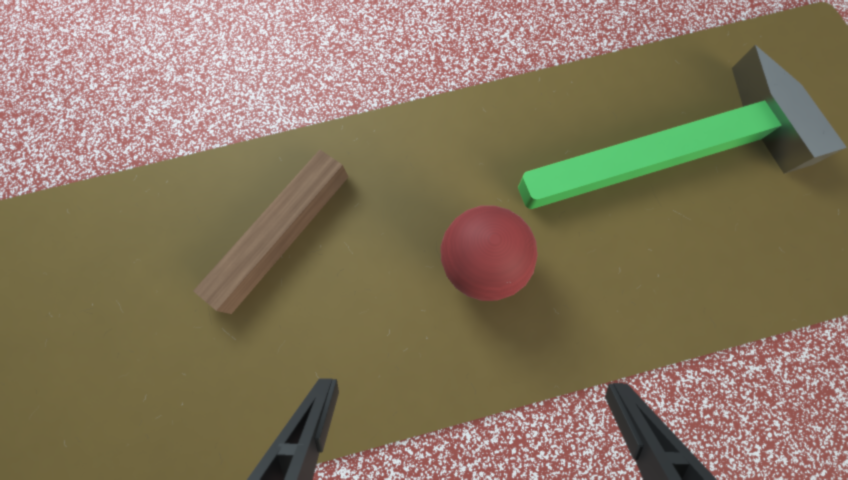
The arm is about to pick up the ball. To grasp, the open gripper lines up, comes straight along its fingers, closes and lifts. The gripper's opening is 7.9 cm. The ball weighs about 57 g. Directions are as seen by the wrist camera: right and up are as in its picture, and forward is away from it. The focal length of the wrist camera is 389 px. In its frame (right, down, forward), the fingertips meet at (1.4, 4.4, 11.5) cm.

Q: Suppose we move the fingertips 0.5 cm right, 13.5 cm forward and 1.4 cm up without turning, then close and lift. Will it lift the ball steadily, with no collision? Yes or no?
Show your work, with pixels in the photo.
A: Open fingertips: (391, 285) and (514, 286)
Their height above the table: 0.6 cm
Way in: clear.
The fingers overlap it by 1.9 cm from their tips.
They only catch its edge, so the first finger pushes it aside.
Answer: No
